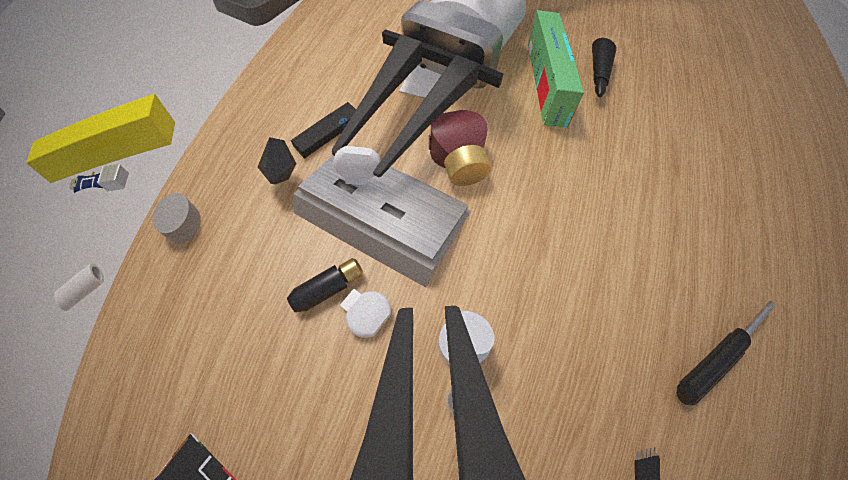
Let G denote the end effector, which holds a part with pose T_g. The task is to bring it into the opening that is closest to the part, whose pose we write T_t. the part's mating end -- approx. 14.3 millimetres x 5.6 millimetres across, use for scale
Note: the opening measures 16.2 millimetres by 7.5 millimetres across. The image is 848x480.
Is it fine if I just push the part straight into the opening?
No. Roll the part 28.6° clockwise, as seen from its rear end. Shift the part 7.4 mm left and 1.8 mm closer to the camera. Then guide it straight in.
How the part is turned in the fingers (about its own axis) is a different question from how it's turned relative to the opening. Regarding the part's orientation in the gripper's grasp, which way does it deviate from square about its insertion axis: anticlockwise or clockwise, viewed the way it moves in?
Anticlockwise
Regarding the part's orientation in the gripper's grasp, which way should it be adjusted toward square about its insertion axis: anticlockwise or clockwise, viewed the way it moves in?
Clockwise
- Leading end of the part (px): (356, 181)
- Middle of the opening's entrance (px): (345, 185)
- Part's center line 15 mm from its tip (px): (356, 166)
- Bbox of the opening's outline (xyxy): [333, 178, 357, 194]
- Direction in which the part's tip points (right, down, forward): [-0.16, 0.60, 0.78]
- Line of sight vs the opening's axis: 44.5°
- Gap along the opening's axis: 2.5 mm
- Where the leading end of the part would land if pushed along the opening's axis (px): (356, 184)
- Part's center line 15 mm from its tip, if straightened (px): (356, 166)
